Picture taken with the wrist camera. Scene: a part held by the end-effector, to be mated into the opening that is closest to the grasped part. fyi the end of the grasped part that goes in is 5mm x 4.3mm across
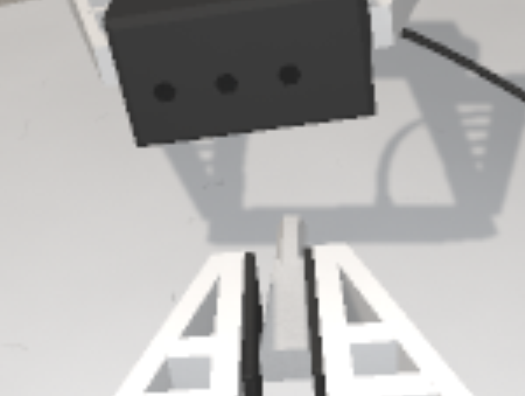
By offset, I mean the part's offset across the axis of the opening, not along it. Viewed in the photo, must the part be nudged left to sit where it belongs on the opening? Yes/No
No
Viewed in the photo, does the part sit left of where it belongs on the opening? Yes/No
Yes
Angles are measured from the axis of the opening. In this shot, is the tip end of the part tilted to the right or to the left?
It's tilted to the right.
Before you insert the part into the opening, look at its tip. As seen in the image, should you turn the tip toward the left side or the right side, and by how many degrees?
The left side, 3.7 degrees
